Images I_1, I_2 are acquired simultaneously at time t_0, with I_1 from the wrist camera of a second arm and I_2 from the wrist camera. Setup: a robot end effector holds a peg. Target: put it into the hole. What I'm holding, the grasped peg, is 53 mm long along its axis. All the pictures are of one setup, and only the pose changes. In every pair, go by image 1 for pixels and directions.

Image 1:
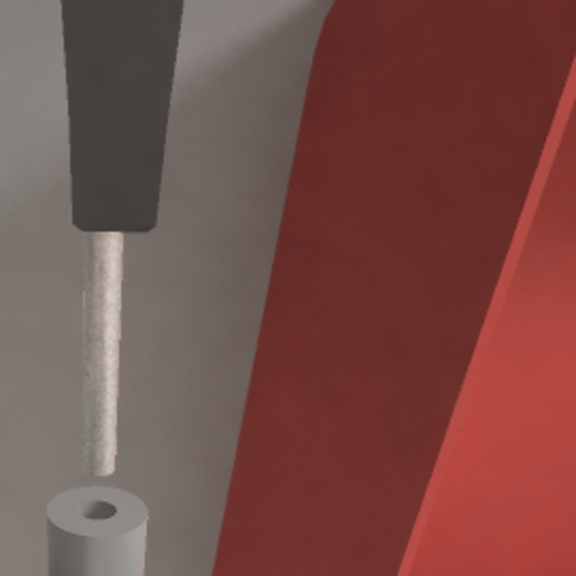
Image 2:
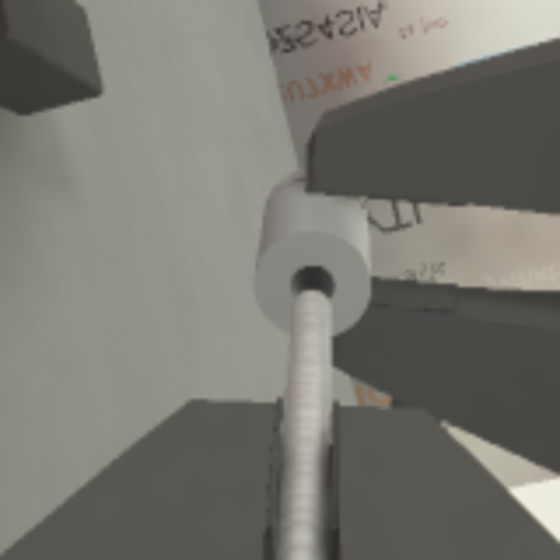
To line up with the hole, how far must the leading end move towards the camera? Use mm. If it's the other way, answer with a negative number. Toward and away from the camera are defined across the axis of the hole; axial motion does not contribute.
0.0
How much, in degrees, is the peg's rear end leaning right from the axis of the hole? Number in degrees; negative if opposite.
0
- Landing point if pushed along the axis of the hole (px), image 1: (97, 510)
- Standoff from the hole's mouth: 6.1 mm

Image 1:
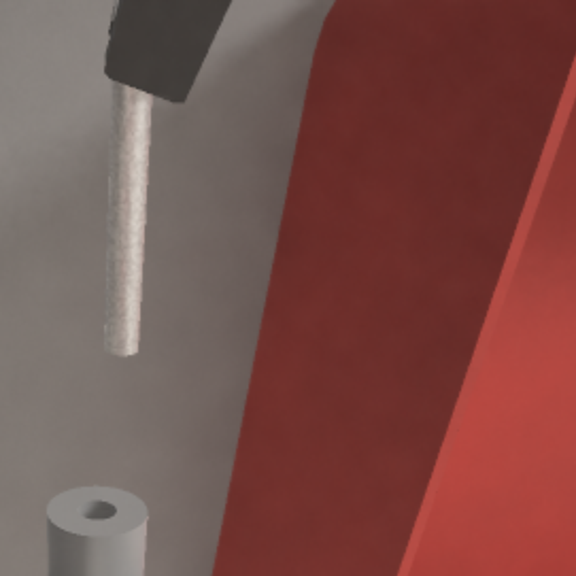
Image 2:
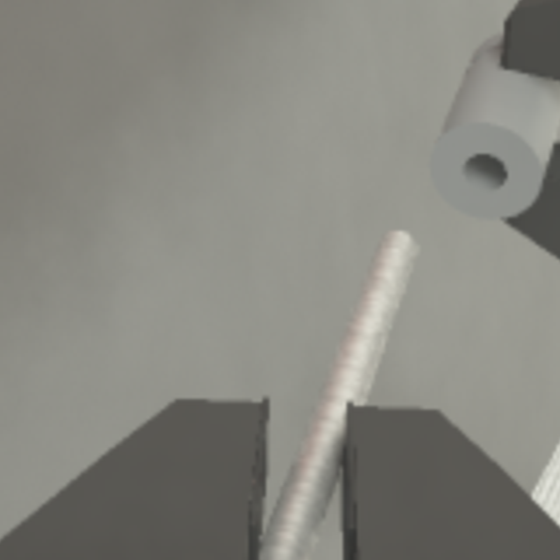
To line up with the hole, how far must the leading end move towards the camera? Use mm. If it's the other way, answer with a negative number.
+5.7
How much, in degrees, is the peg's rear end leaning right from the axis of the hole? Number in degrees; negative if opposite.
0
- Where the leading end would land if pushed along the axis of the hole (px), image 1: (115, 490)
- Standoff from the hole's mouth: 19.9 mm

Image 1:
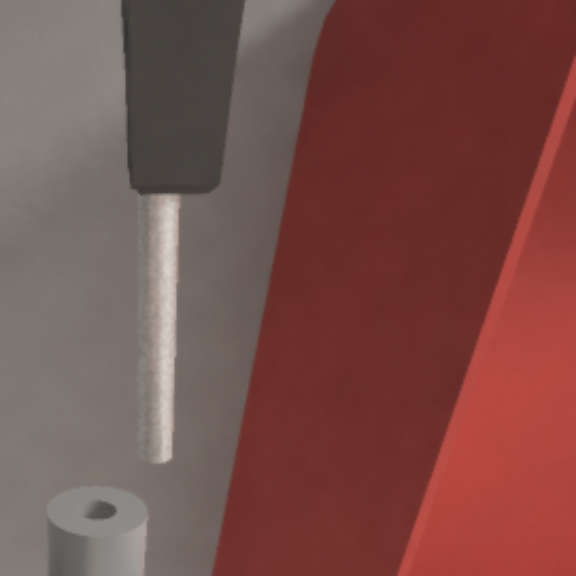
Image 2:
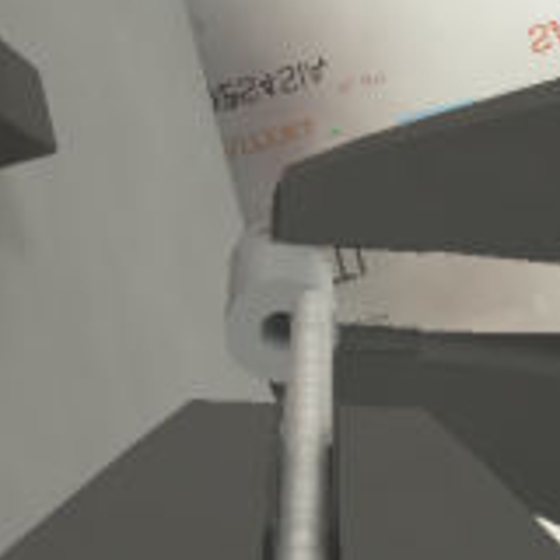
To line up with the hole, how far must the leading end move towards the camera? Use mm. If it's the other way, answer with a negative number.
-2.7
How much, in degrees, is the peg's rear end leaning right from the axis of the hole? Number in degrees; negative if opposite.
-3
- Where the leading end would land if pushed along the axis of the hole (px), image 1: (150, 522)
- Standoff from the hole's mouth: 9.6 mm

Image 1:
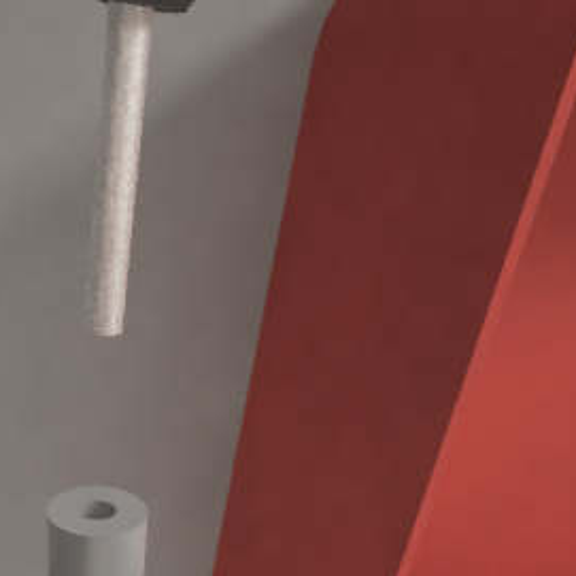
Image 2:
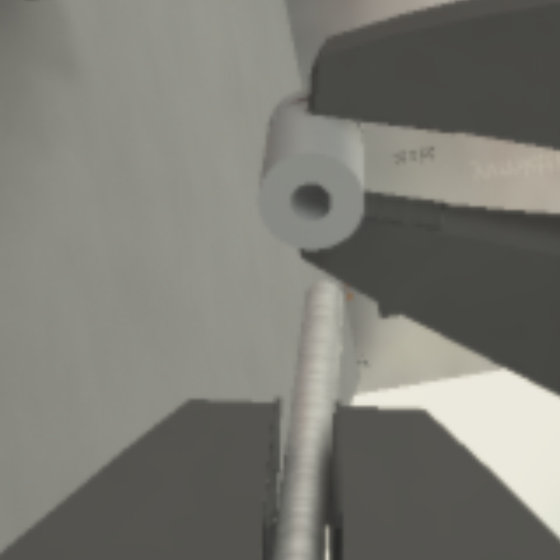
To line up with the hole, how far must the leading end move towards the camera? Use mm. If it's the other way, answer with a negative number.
-2.1
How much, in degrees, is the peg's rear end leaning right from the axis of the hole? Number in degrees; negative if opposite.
+3
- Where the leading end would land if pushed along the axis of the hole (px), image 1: (98, 518)
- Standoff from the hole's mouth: 24.7 mm
